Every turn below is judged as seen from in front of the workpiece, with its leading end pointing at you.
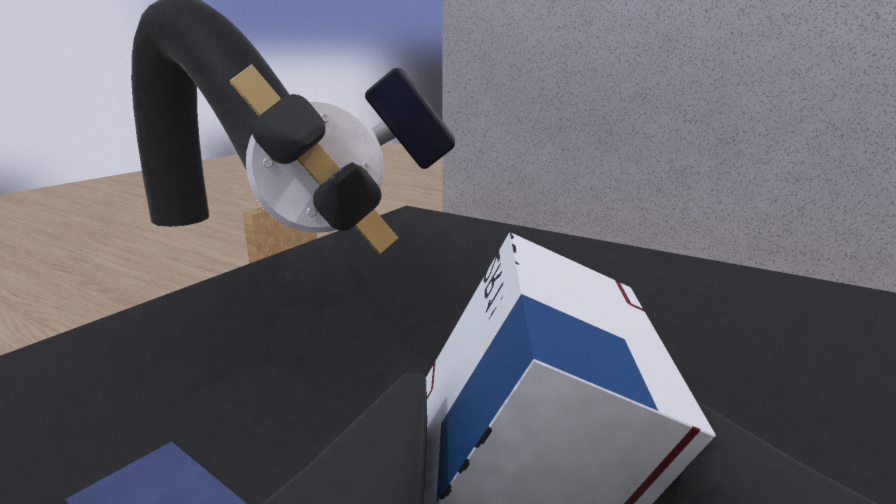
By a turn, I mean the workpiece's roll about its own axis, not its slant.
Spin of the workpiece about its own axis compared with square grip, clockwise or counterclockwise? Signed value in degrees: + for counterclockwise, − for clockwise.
25
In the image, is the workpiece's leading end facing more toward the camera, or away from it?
Away
